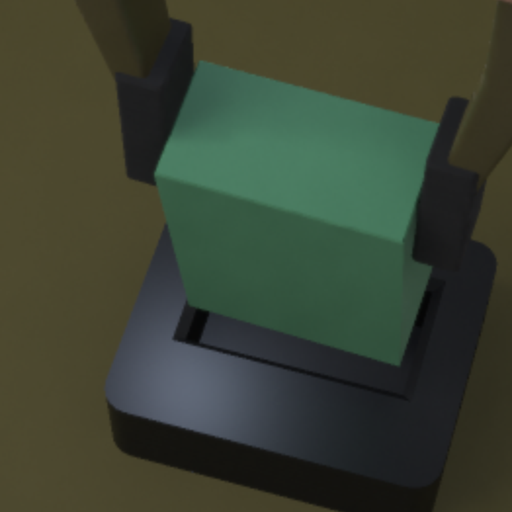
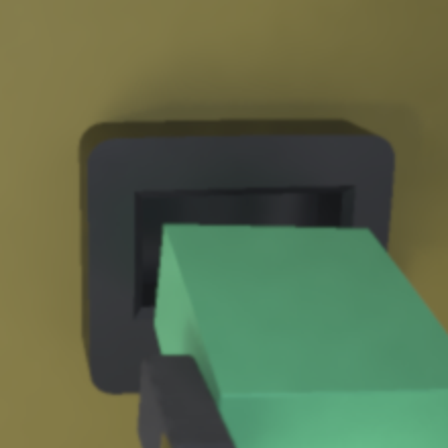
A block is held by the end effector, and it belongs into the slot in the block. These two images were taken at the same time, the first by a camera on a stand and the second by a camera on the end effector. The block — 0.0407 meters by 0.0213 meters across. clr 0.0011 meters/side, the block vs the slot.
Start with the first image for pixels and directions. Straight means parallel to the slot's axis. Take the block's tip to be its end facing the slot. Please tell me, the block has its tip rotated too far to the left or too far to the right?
Too far to the right.
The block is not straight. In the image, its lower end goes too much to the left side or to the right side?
right
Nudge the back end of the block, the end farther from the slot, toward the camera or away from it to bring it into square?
Away from it
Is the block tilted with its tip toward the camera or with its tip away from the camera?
It's tilted 8° with its tip away from the camera.
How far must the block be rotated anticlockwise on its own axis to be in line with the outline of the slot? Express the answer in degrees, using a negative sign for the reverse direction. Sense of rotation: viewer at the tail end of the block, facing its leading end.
3
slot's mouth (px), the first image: (310, 310)
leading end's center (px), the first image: (311, 285)
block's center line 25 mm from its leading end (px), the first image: (306, 226)
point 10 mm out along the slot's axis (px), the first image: (311, 282)
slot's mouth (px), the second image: (246, 252)
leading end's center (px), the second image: (261, 276)
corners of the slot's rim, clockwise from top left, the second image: (144, 200), (346, 195), (337, 301), (143, 311)
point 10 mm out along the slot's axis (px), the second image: (259, 269)
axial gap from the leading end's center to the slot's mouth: 11 mm
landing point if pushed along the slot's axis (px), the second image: (246, 257)
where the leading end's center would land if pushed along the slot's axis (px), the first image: (309, 315)
